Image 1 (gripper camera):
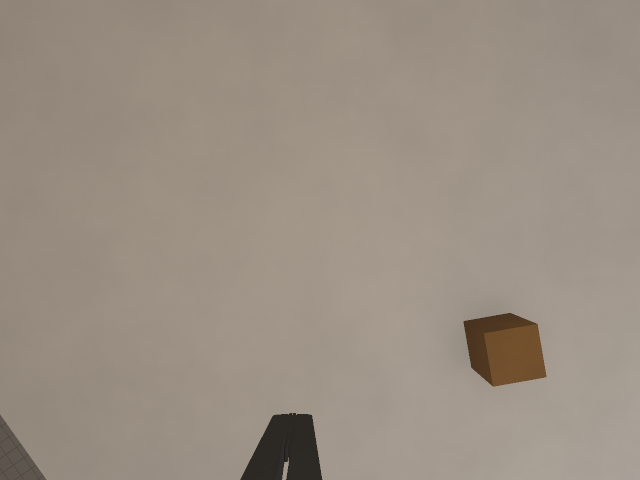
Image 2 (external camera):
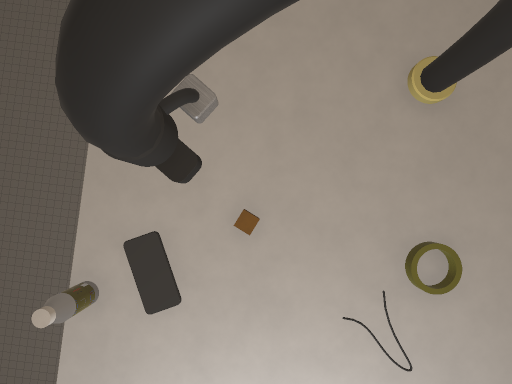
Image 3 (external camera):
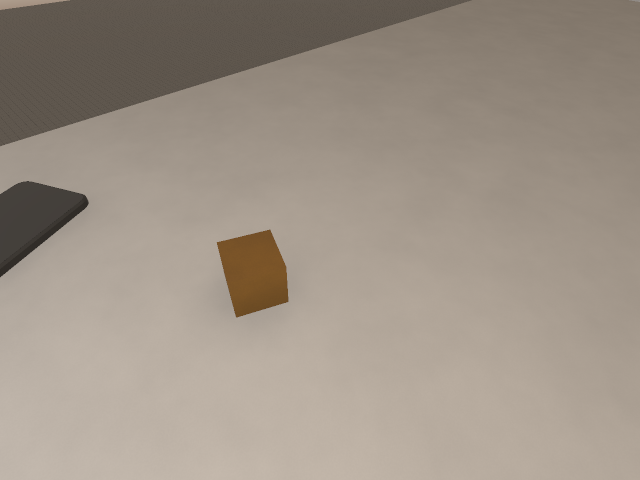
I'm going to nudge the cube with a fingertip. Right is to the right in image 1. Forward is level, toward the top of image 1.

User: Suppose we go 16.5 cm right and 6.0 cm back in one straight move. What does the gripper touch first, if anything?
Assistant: Nothing
